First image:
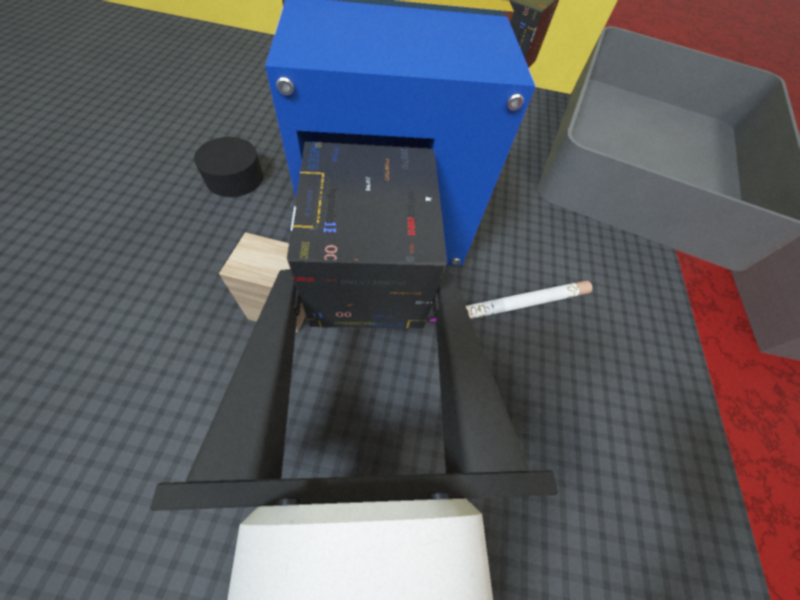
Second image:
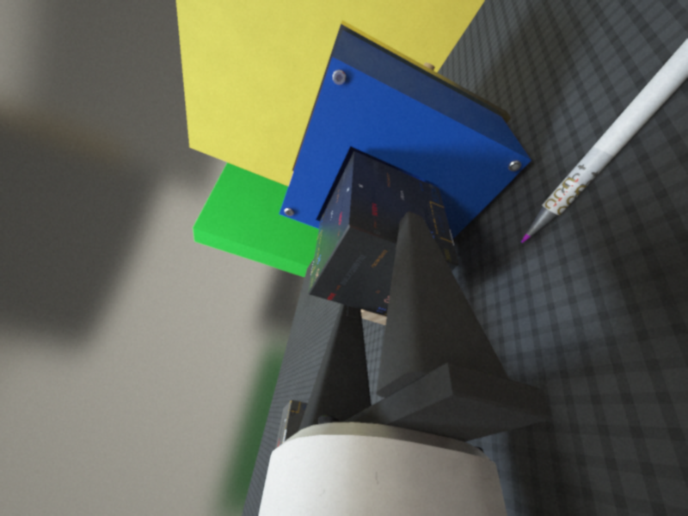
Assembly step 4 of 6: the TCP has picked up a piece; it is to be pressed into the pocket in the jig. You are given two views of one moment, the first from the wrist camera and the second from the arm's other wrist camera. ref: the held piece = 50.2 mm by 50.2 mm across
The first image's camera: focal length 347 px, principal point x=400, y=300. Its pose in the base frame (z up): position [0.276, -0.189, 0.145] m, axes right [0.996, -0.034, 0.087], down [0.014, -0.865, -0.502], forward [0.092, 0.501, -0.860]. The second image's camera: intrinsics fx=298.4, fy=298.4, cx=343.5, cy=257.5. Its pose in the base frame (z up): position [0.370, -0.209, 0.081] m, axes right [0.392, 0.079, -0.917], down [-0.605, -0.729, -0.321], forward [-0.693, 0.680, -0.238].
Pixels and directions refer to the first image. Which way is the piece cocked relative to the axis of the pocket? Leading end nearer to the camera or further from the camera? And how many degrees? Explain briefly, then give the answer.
If it were straight, the piece would be seen about 43° from end-on
It's seen about 44° from end-on
Its rear end leans 44 - 43 = 1° further from the camera, so its leading end points nearer to the camera
So: Nearer, 1 degree
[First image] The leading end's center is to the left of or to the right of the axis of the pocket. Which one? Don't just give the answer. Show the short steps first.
Leading end at x=369, y=192, pocket at x=366, y=188
Gap along the axis ≈ 2.0 mm
Pushed straight in, it lands at x=369, y=189
Its miss has a component of 3.3 px to the right
Scale that way ≈ 2.21 px/mm
Offset = 3.3 / 2.21 = 1.5 mm
So: Right
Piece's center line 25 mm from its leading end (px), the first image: x=369, y=236
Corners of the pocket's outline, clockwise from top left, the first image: x=296, y=130, x=435, y=138, x=417, y=230, x=314, y=226
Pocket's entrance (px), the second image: x=373, y=204
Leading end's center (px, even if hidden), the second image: x=375, y=204
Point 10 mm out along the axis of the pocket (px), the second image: x=373, y=215
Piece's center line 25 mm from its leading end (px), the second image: x=376, y=234
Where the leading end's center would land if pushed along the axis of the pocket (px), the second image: x=375, y=202
